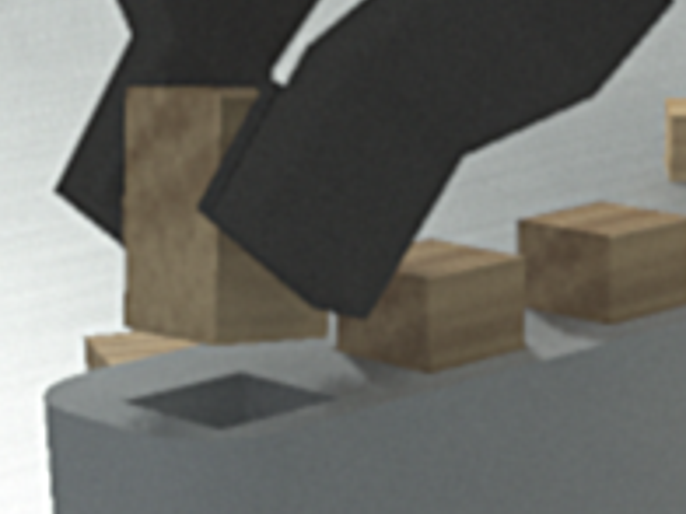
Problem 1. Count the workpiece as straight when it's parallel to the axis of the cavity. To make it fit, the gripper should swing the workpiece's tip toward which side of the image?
Right
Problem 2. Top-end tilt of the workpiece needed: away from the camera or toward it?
The top end needs tilting 6° toward the camera.
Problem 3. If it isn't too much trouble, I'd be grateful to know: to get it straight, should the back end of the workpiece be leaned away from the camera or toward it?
Toward
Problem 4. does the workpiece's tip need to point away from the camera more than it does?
yes
